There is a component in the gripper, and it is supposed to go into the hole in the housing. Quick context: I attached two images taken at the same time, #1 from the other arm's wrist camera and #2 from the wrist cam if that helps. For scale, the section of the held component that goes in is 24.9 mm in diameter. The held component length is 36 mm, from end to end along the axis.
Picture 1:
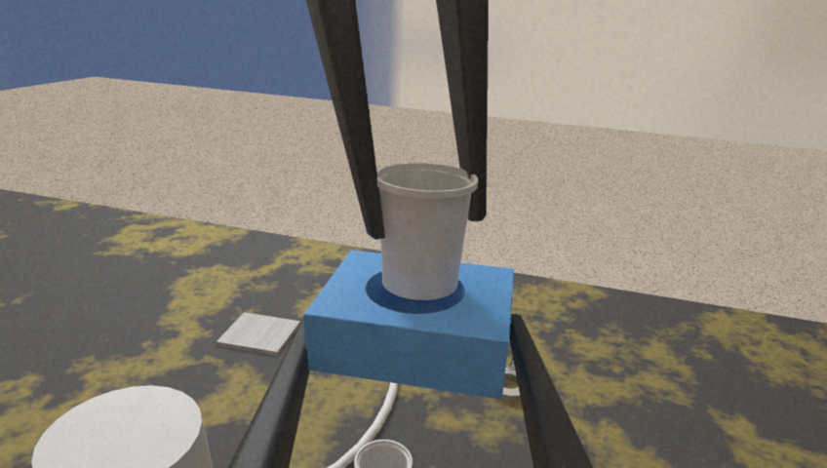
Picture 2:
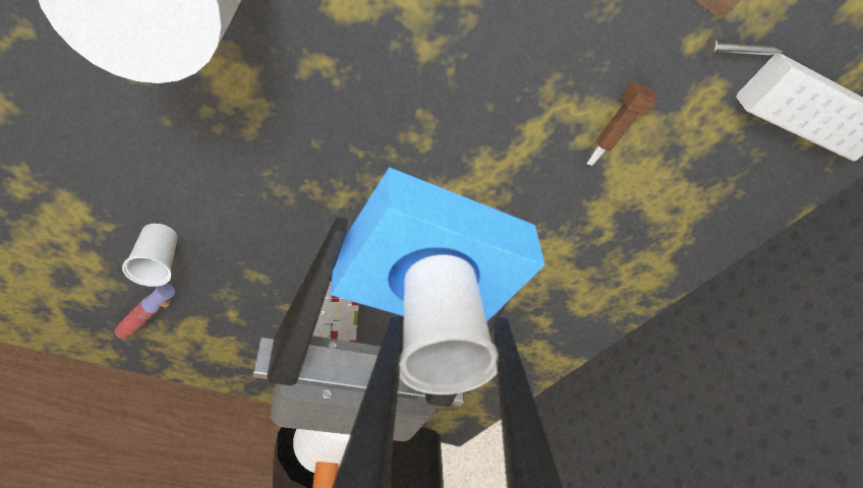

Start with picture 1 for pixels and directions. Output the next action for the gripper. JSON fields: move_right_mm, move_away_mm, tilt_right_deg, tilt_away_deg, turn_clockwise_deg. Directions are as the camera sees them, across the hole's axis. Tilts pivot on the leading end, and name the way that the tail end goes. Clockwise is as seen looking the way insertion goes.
{"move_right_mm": -1.4, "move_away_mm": -1.9, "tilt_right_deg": -1, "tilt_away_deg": -1, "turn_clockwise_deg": 0}
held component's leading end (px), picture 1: [419, 281]
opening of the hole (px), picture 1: [415, 288]
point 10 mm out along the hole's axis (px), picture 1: [416, 260]
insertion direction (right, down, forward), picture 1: [-0.03, 0.92, 0.40]
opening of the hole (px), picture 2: [434, 279]
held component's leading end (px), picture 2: [439, 279]
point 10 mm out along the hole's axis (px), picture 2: [435, 301]
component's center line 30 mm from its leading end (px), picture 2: [447, 351]
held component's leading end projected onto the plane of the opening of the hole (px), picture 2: [439, 276]
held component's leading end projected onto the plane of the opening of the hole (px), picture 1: [419, 285]
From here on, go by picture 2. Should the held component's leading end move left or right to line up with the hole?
left
